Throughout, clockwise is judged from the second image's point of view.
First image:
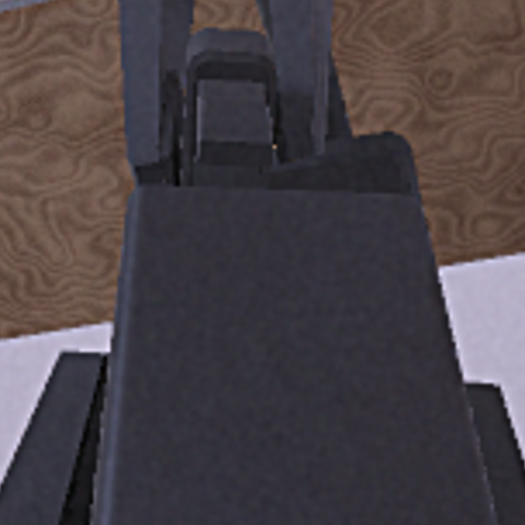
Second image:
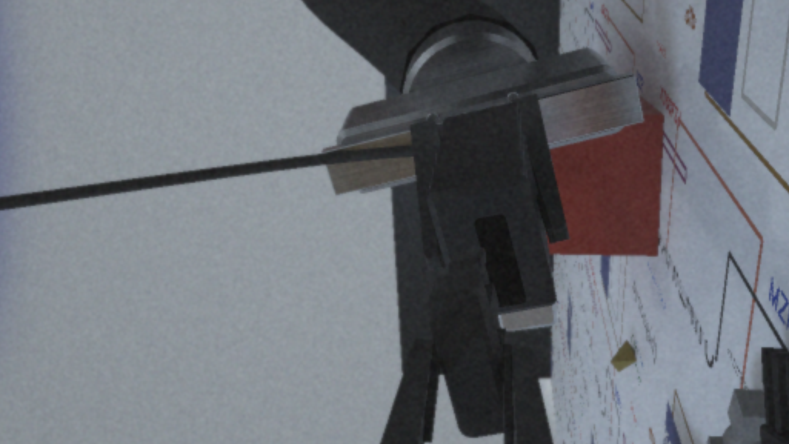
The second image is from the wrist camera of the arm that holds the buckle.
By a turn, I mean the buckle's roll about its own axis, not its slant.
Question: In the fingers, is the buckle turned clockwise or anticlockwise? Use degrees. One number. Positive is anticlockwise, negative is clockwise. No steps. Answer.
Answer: 17
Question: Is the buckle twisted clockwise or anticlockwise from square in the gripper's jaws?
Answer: Anticlockwise
